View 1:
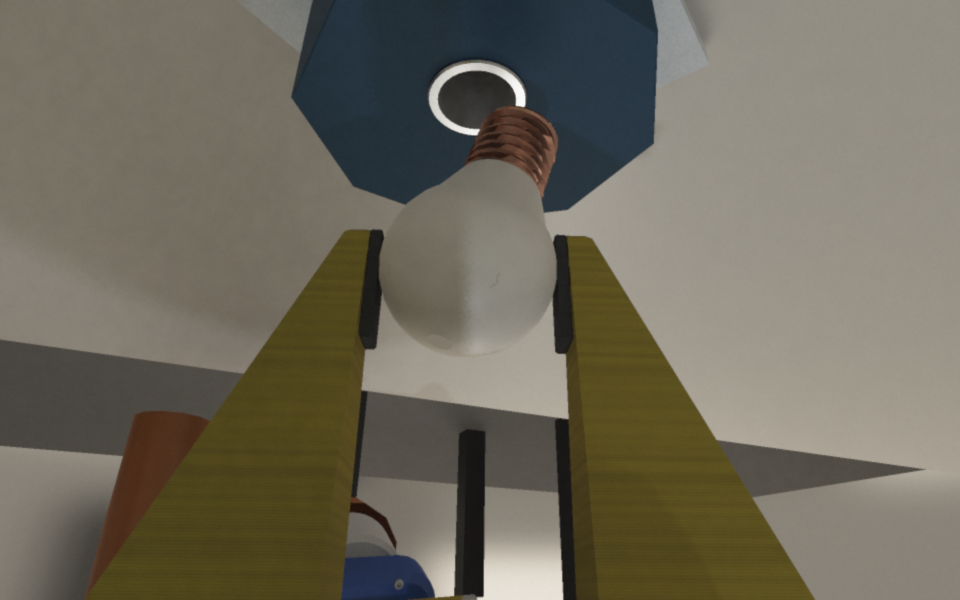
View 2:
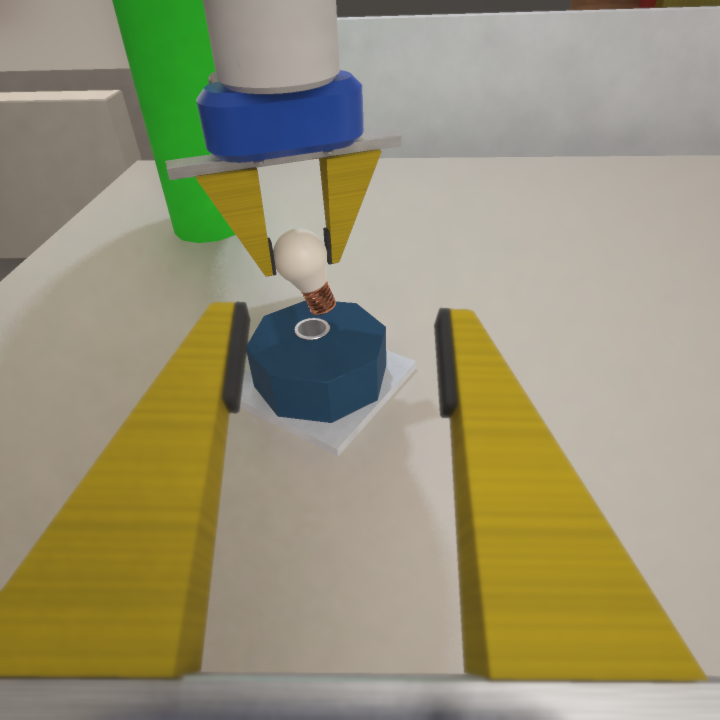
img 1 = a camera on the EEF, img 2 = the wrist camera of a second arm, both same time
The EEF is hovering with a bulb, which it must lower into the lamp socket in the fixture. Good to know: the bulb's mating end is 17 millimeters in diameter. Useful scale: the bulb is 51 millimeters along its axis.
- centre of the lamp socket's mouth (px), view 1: [477, 101]
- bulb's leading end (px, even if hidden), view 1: [520, 137]
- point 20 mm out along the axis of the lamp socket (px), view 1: [475, 173]
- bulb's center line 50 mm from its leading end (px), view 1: [442, 335]
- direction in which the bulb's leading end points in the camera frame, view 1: [0.28, -0.79, 0.55]
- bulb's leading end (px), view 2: [323, 307]
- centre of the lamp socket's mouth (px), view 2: [311, 328]
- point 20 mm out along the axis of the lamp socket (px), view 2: [308, 300]
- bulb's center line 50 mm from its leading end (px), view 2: [290, 234]
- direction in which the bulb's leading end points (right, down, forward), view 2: [0.34, 0.74, 0.58]
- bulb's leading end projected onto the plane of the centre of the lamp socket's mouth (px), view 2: [325, 323]
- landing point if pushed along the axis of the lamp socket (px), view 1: [519, 96]
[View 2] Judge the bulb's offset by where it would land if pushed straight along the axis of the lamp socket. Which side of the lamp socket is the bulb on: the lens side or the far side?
the far side
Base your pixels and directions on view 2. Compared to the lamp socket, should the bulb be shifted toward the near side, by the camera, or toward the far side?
Toward the near side, 3.8 mm.
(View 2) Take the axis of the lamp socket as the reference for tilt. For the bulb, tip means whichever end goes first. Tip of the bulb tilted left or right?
Right
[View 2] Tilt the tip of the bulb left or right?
Left
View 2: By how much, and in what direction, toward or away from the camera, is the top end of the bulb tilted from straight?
4° away from the camera
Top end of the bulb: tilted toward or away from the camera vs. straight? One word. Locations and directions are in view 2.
away
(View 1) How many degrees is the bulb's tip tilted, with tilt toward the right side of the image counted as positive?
16°
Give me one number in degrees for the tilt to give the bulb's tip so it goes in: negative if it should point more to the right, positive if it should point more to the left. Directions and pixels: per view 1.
+16°
